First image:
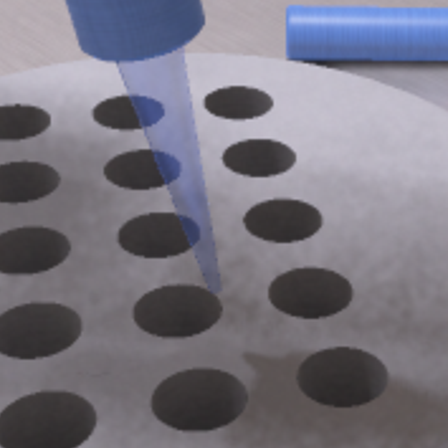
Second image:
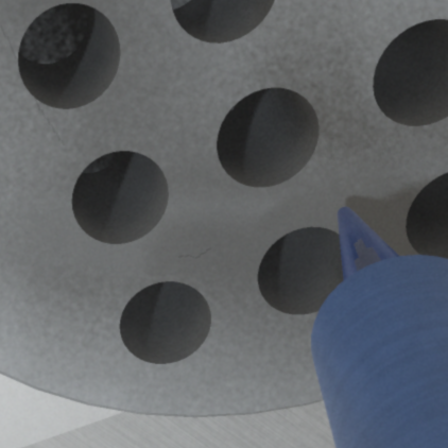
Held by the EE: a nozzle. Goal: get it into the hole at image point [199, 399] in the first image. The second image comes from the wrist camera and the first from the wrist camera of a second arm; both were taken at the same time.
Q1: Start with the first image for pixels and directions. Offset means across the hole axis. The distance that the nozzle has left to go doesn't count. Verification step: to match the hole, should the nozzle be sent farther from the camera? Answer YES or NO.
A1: NO
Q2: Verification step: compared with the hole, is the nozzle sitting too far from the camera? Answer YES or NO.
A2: YES
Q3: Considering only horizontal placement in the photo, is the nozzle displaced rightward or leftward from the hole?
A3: It's displaced rightward.
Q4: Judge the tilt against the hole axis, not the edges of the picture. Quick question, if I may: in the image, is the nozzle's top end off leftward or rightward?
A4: It is off 11.0° leftward.
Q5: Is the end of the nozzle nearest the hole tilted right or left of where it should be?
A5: right
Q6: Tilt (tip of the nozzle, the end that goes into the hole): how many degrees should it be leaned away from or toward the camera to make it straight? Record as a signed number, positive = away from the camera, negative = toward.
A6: 3.6°
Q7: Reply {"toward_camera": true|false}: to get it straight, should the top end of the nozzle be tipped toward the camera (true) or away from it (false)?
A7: {"toward_camera": true}
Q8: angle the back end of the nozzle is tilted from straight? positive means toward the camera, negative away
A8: -3.6°
